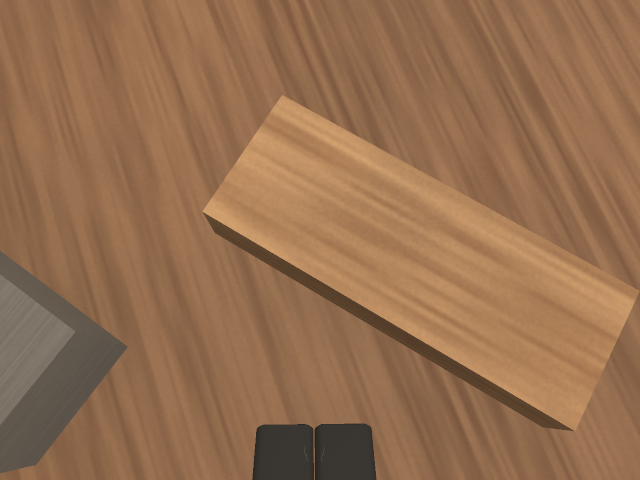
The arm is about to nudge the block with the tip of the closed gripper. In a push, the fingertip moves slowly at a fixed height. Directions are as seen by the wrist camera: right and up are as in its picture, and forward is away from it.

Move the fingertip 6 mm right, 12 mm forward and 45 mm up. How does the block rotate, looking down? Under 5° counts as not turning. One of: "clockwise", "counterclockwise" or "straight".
clockwise
